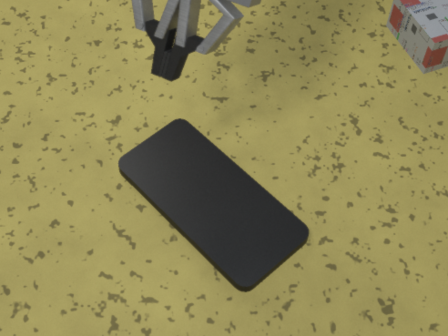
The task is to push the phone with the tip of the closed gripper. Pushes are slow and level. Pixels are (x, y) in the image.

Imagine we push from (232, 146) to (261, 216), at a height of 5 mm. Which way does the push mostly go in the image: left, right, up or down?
down

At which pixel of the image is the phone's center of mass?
(209, 198)

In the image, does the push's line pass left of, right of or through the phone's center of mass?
Right of it

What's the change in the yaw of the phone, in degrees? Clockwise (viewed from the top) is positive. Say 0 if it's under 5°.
13
